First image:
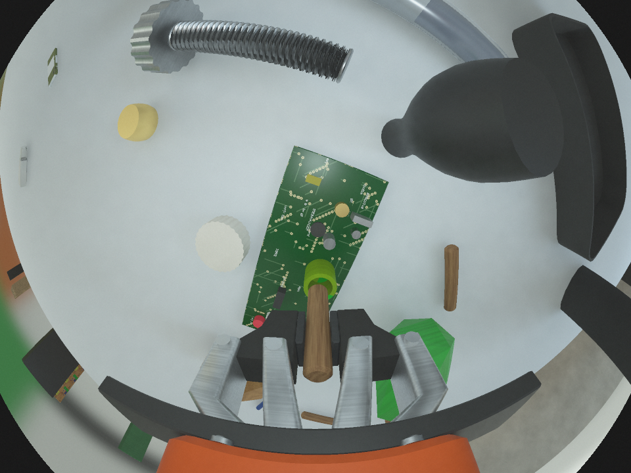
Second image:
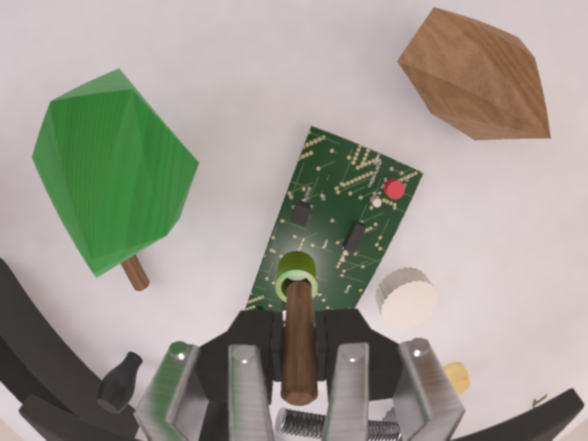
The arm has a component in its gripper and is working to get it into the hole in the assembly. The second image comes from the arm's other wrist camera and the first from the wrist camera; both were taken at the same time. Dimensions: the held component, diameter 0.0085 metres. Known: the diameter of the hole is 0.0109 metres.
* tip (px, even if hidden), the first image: (317, 290)
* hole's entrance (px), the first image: (320, 288)
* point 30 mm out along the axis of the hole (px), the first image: (321, 336)
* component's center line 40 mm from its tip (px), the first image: (317, 365)
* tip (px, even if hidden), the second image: (299, 289)
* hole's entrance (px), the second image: (296, 288)
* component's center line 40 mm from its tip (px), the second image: (299, 384)
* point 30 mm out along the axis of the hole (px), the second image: (295, 350)
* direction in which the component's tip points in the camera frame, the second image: [0.01, -0.33, 0.94]
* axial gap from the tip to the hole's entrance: 1.6 mm
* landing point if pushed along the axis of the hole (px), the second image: (299, 286)
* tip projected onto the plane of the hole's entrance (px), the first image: (317, 289)
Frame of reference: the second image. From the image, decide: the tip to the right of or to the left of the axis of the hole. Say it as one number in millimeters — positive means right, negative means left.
+1.0
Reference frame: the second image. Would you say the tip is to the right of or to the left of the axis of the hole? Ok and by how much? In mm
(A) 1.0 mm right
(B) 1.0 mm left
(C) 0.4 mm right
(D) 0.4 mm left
A
